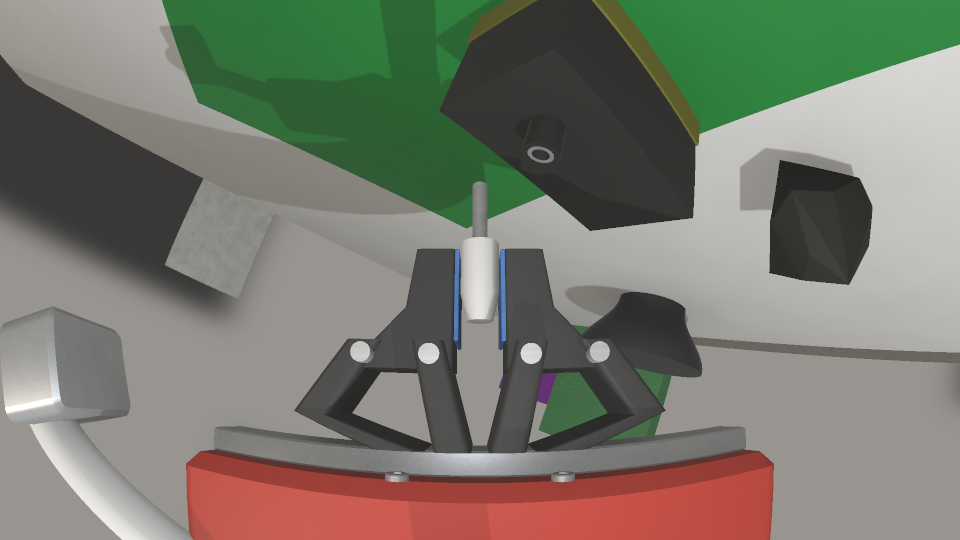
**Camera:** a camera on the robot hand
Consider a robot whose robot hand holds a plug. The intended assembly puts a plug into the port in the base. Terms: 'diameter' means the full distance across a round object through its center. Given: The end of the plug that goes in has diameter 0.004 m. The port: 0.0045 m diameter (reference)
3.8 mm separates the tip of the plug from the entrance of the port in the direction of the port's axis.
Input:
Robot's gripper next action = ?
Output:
Tilt the plug's tail end 16° left and 2° to the far side, pivoting on its tip. Move the plug 12.9 mm right and 16.3 mm to the near side. Then slide it straight in.
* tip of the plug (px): (479,183)
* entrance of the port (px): (540,154)
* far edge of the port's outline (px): (538,159)
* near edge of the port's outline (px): (542,149)
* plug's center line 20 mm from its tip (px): (479,251)
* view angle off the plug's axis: 60°
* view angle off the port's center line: 55°
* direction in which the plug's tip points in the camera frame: [0.00, -0.95, 0.31]
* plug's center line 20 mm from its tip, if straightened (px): (458,249)
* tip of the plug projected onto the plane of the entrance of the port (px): (483,172)
